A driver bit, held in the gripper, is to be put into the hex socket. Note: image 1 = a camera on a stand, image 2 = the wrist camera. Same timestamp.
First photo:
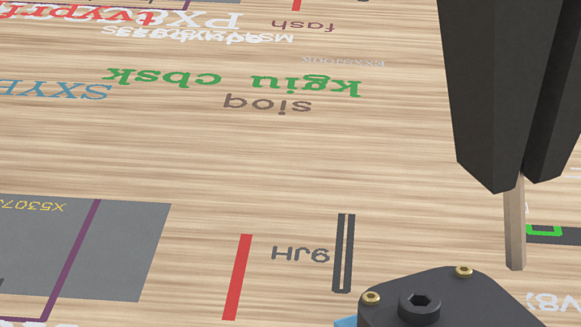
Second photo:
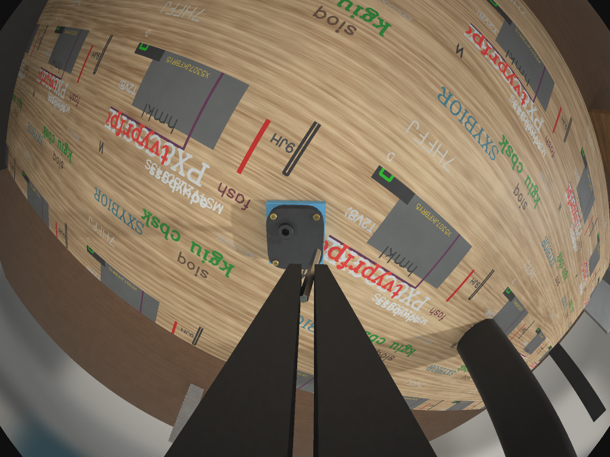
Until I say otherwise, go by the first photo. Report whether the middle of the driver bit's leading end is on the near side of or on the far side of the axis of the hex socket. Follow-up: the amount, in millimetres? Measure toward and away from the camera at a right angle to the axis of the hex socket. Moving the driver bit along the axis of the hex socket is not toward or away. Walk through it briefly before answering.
The first photo: tip at (516, 266), hex socket at (419, 299)
The second photo: tip at (317, 251), hex socket at (285, 232)
Let g be the gap along the axis, d the offset away from the first photo's camera, and s the offset to the right in the first photo
s ≈ 22.7 mm
In the first photo it looks 10.7 mm out along the axis: 0.82 g + 0.58 d - 0.03 s = 10.7
In the second photo it looks 6.6 mm out along the axis: 0.4 g - 0.84 d + 0.36 s = 6.6
Solving: g = 9.4 mm, d = 6.3 mm
Final answer: far side, 6.3 mm
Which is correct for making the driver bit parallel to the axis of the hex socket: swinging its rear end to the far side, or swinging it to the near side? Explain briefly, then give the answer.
If it were straight, the driver bit would be seen about 57° from end-on
It's seen about 52° from end-on
Its rear end leans 57 - 52 = 5° to the near side, so its tip points to the far side
Final answer: far side
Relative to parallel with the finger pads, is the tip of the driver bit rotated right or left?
right
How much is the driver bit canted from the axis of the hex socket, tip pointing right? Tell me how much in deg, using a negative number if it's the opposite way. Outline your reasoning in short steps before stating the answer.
Tip at (516, 266)
20 mm back along its center line: (514, 200)
If it were straight, that would be at (525, 197)
The difference has a component of 11.5 px left
At about 4.24 px/mm, that's 11.5 / 4.24 = 2.7 mm
Its rear end leans asin(2.7 / 20) = 8° that way, so its tip points right
Final answer: 8
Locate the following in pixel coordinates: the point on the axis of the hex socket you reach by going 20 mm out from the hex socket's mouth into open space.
(425, 232)
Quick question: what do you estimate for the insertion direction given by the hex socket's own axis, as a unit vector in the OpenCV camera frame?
[-0.02, 0.87, 0.48]
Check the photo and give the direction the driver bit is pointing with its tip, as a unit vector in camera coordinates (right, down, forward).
[0.13, 0.84, 0.53]
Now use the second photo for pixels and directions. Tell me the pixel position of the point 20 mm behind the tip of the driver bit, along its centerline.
(313, 267)
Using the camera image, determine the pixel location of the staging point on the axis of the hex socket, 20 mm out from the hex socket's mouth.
(281, 245)
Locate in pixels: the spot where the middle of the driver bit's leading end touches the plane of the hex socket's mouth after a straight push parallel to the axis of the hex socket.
(317, 245)
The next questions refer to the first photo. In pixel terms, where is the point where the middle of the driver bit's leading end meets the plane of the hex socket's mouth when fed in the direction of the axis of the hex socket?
(511, 297)
